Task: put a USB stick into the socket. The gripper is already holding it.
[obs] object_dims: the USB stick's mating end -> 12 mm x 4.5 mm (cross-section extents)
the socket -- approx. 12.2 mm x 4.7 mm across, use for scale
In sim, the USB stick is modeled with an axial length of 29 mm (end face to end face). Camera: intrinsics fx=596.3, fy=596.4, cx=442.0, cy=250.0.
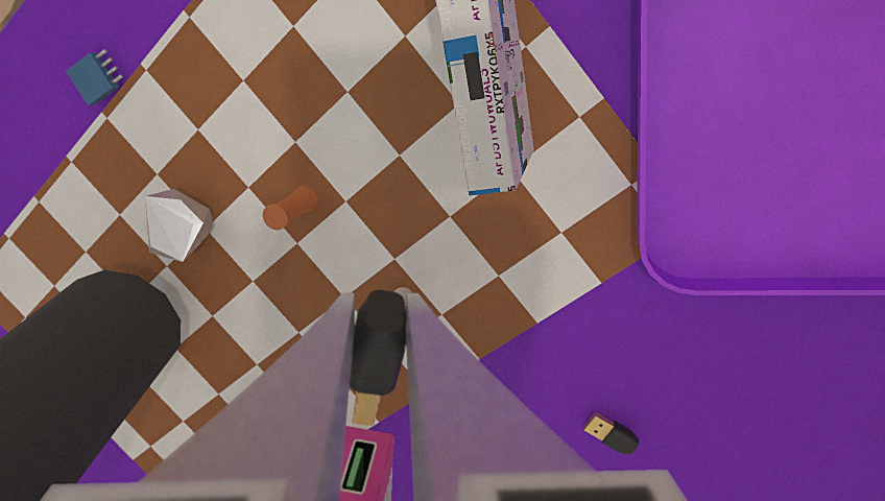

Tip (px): (365, 400)
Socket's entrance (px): (358, 465)
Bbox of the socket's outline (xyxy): [341, 440, 375, 492]
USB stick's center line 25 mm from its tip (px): (382, 324)
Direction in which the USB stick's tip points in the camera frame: [-0.21, 0.73, 0.65]
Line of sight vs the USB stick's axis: 34°
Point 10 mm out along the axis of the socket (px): (358, 441)
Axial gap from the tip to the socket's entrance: 19.2 mm
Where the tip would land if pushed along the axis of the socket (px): (365, 449)
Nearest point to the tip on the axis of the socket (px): (357, 416)
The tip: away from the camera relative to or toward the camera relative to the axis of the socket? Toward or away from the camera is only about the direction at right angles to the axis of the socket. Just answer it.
Away
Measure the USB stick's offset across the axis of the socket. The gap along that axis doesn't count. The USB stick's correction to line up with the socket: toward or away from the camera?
Toward
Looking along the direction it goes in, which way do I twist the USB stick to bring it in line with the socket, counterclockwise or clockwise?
Twist it 9° clockwise.
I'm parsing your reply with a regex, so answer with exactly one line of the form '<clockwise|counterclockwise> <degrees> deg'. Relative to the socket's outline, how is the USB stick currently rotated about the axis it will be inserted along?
counterclockwise 9 deg
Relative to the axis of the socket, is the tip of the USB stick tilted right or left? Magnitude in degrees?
Left, 7°
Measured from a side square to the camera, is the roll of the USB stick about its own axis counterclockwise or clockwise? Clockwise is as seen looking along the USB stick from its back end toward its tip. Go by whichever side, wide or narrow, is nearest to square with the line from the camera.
Counterclockwise
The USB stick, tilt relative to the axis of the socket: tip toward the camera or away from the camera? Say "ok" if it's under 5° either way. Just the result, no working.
ok
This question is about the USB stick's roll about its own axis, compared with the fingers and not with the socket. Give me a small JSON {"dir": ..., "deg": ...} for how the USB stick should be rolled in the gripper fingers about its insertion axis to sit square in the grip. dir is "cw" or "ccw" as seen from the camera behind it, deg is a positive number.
{"dir": "ccw", "deg": 3}
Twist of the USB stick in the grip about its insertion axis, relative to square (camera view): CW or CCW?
CW
